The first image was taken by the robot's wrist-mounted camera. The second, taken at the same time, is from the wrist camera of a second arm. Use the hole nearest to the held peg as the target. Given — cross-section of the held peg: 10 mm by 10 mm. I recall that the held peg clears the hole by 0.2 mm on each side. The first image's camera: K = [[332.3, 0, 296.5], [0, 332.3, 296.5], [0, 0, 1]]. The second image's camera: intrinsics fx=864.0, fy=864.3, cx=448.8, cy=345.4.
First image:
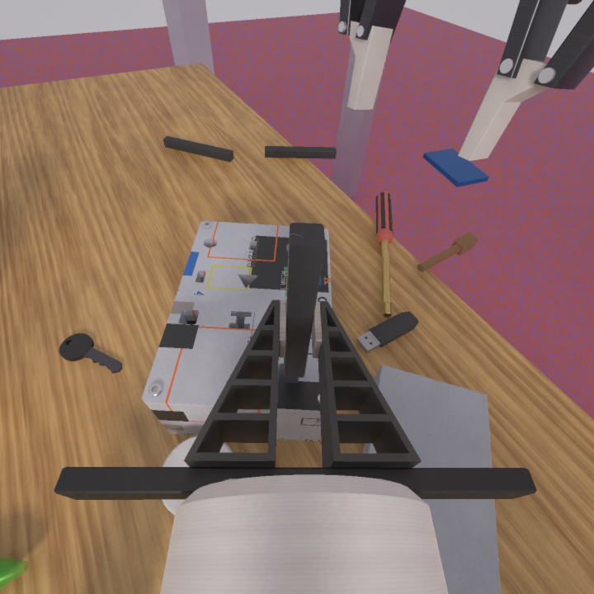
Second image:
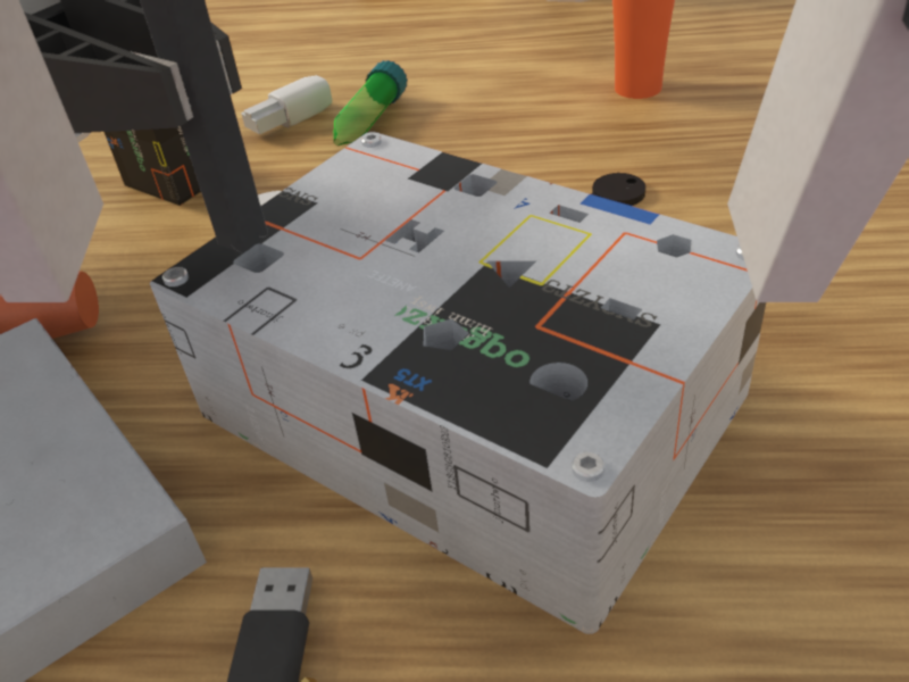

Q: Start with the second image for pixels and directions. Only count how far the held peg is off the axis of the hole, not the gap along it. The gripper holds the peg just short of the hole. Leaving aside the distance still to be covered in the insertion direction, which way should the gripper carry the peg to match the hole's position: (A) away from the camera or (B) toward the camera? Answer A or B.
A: A

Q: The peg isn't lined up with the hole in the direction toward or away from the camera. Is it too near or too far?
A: Too near

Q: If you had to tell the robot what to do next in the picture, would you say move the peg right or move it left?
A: I'd say move it right.

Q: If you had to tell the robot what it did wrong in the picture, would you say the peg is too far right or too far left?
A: I'd say it's too far left.

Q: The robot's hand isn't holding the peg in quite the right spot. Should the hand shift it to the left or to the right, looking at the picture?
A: It should shift it to the right.
